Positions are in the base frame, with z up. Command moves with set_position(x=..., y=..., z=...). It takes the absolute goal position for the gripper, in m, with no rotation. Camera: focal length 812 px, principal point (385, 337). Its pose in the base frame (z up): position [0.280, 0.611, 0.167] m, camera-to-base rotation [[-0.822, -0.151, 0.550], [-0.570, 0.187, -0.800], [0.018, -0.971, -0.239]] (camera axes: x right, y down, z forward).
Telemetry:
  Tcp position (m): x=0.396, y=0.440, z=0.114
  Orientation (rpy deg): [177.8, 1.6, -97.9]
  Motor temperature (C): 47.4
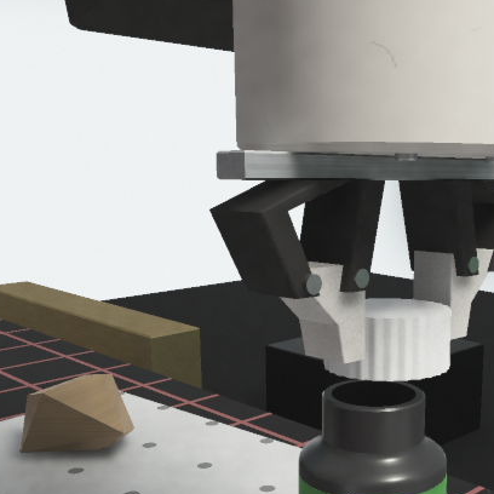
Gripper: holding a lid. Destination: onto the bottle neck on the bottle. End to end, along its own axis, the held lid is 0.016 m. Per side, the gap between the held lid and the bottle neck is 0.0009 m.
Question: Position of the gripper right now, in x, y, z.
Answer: x=0.396, y=0.440, z=0.114
